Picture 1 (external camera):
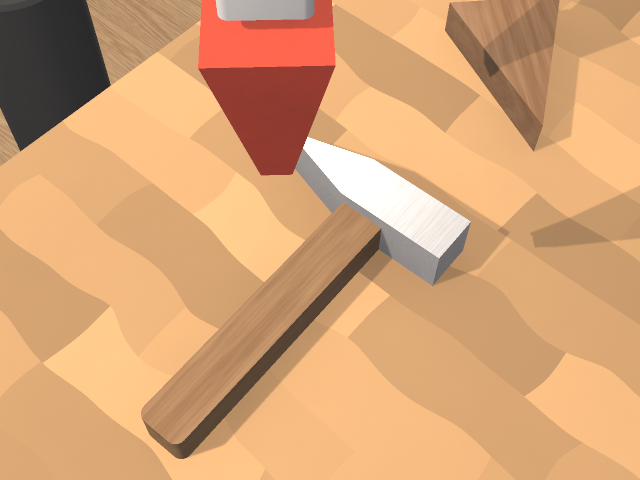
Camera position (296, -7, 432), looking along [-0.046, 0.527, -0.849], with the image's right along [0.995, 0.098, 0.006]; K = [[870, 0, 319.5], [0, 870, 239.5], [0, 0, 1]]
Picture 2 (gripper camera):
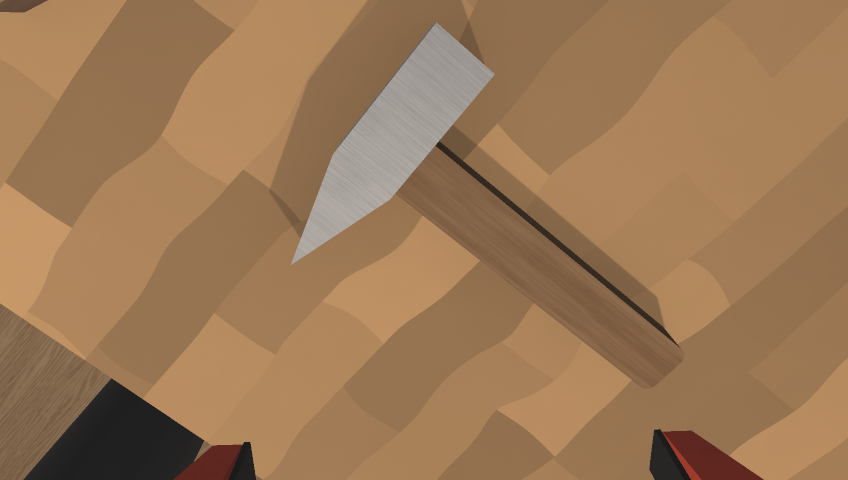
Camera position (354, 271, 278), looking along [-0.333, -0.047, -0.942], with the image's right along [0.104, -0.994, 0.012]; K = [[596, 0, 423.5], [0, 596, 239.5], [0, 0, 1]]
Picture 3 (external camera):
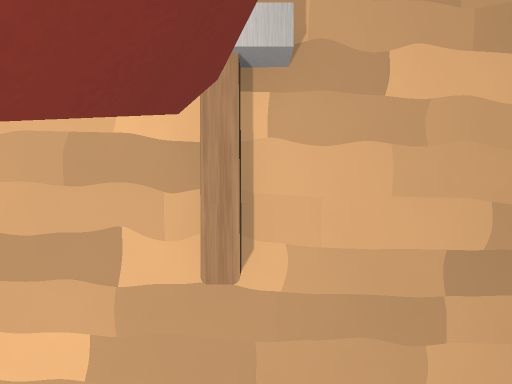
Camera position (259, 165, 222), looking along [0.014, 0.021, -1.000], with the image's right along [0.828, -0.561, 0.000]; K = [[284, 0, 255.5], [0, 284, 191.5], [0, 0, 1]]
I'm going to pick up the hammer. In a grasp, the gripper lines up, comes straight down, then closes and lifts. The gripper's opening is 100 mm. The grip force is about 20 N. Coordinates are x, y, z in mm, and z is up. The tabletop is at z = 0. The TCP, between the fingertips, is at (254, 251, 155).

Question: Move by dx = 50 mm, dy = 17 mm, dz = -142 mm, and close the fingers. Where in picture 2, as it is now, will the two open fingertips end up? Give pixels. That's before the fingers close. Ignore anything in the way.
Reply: (298, 147) and (521, 141)

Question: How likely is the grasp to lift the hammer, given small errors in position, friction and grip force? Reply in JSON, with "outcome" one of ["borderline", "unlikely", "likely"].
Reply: {"outcome": "borderline"}
